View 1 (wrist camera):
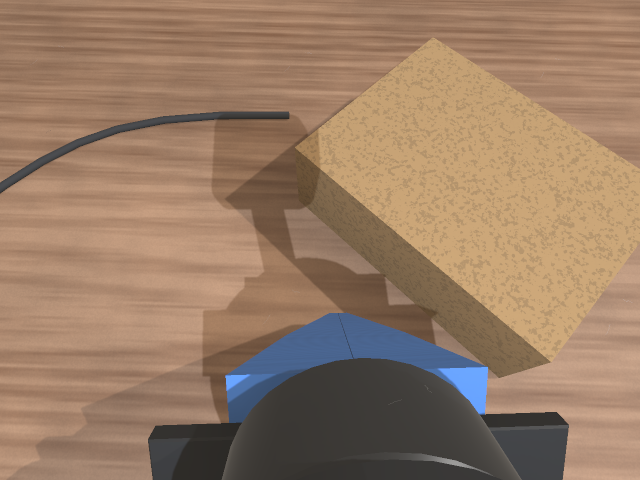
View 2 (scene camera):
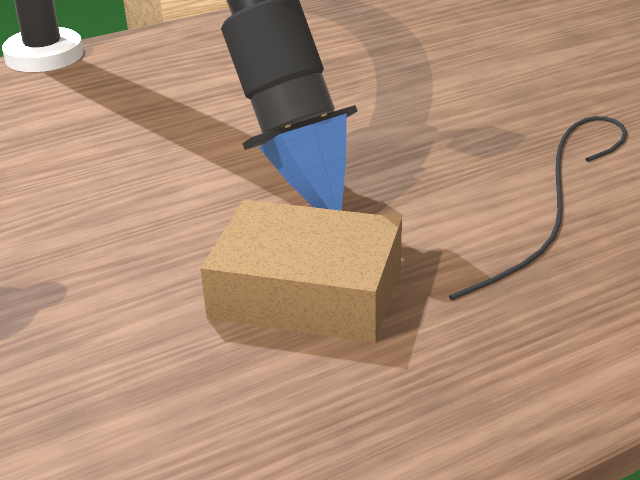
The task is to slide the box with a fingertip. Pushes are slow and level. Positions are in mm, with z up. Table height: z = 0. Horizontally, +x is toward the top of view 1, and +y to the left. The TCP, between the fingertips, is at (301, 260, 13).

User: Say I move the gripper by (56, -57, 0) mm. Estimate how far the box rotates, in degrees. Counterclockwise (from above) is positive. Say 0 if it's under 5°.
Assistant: 0

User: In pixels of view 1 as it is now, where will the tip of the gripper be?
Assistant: (454, 214)

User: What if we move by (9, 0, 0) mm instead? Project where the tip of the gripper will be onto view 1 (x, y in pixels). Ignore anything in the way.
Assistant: (337, 310)

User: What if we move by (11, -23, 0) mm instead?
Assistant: (390, 307)

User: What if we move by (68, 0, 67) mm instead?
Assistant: (343, 92)

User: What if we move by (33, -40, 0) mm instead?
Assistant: (423, 260)
